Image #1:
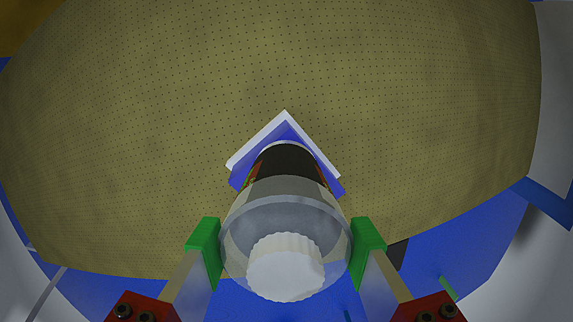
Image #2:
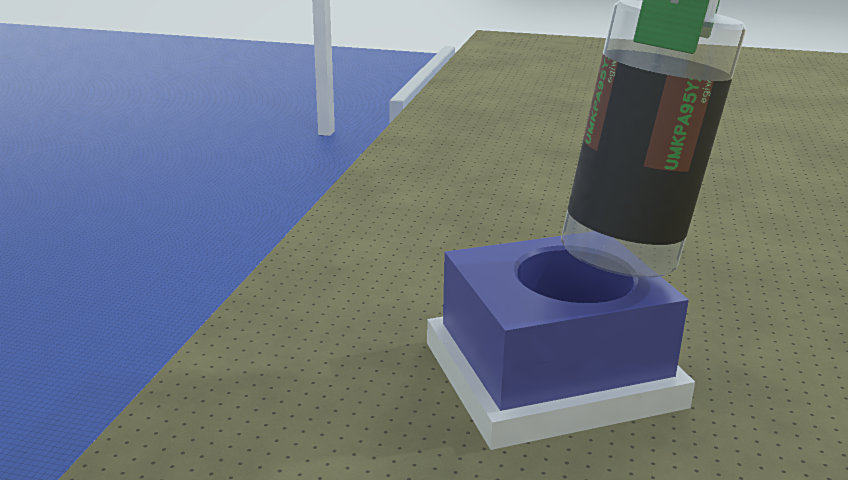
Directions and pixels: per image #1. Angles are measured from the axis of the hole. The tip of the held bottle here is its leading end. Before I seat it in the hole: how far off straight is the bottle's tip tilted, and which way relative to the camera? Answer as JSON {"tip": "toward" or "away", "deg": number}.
{"tip": "away", "deg": 7.1}
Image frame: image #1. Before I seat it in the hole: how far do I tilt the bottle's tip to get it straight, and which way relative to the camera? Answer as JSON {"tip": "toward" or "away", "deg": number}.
{"tip": "toward", "deg": 7.1}
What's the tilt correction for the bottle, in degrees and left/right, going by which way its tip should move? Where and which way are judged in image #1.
4.4° left
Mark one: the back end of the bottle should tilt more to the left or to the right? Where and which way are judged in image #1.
right
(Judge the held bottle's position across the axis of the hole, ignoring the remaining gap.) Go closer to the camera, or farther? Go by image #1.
Farther.
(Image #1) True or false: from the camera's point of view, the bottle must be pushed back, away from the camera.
True
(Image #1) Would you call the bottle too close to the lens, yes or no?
Yes
